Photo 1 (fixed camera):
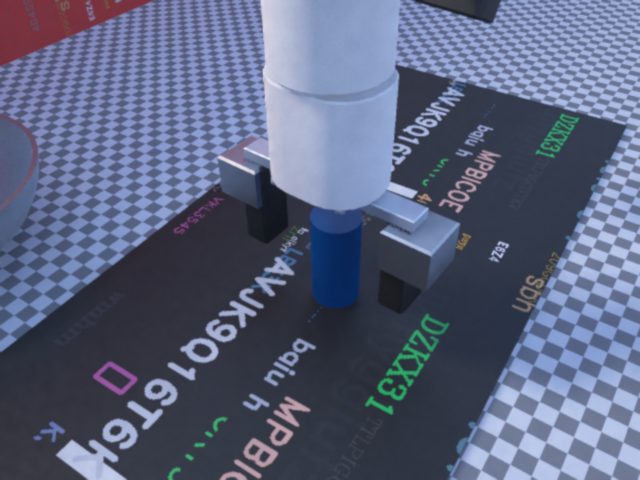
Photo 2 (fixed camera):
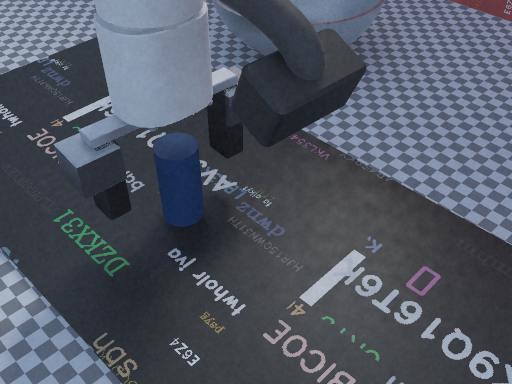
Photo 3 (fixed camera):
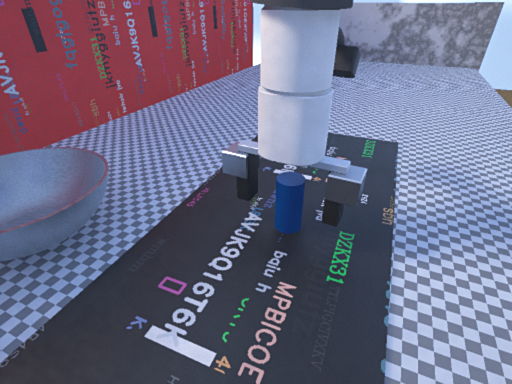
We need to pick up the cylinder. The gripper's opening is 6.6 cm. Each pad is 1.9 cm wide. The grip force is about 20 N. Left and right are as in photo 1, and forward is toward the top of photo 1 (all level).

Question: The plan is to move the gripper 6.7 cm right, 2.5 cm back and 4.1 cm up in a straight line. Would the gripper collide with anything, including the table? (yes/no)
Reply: yes
